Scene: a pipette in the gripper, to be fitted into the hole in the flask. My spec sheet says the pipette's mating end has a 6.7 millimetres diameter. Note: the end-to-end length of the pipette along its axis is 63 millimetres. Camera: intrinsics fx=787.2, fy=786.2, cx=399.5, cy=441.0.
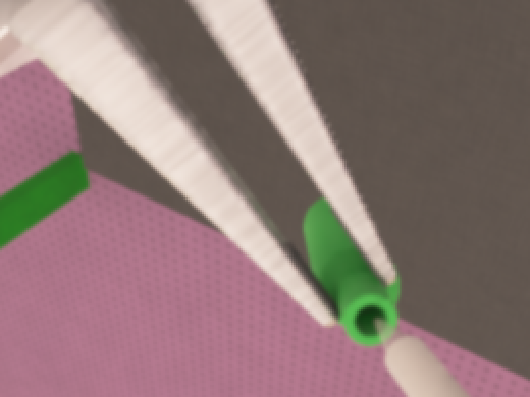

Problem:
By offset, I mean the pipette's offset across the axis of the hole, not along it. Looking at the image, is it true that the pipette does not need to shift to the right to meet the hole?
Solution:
Yes

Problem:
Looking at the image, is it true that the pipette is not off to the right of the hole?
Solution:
No

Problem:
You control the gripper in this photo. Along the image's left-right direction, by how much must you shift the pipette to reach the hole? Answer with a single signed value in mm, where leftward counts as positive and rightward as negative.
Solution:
+1.5 mm

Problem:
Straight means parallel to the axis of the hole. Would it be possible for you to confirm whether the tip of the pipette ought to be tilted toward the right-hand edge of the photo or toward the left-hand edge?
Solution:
It ought to be tilted toward the right-hand edge.

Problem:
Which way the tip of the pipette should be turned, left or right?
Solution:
It should be turned to the right.

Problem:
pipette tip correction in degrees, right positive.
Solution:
8

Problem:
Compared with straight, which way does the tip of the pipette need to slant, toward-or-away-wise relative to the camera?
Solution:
Away from the camera
